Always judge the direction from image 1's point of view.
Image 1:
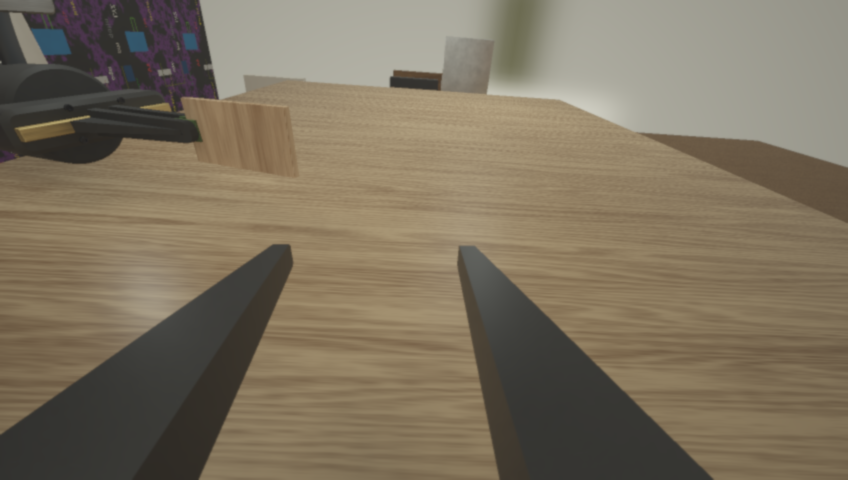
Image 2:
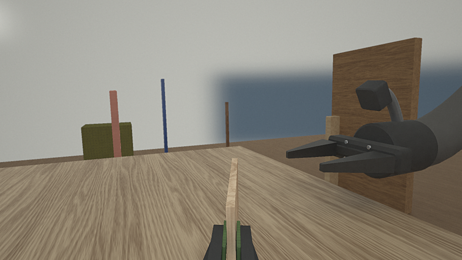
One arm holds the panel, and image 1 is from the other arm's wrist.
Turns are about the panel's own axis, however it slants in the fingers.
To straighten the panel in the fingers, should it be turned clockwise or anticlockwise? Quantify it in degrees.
anticlockwise, 2.5 deg
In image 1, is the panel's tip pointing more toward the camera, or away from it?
toward
